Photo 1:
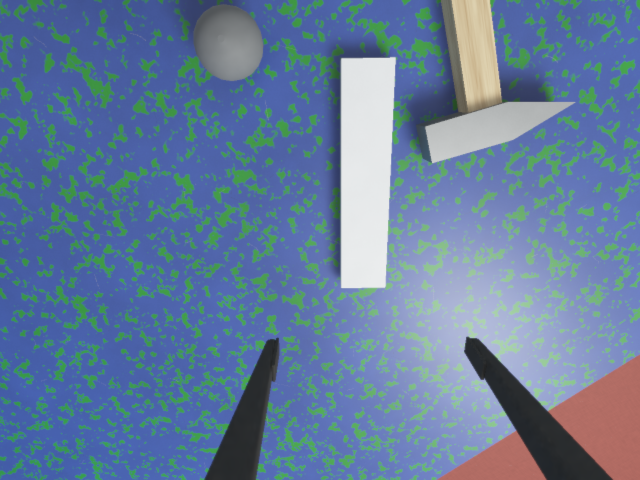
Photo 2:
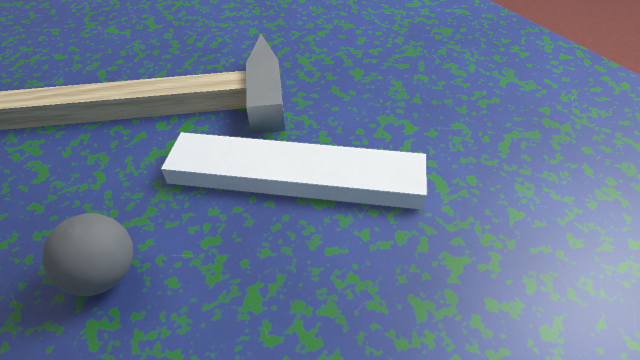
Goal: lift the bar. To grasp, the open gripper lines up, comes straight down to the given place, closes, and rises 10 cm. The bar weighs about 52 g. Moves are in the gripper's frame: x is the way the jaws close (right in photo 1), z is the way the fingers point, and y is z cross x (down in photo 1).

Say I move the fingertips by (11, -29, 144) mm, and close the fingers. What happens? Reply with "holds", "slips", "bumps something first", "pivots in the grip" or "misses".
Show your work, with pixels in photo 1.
Open fingertips: (314, 180) and (407, 180)
Their height above the table: 2 mm
Way in: clear.
The fingers overlap it by 10 mm from their tips.
Width at the pads: 31 mm
Once gripped, the pads press on it head-on.
Weight: about 52 g
Center of mass: (364, 182), 1 mm horizontally from the middle of where it's gripped
The pads can hold that.
Answer: holds

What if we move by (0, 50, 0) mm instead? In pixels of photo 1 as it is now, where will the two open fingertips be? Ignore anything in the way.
(284, 455) and (448, 453)

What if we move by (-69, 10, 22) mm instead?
(112, 334) and (269, 333)

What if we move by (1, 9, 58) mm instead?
(291, 290) and (419, 289)
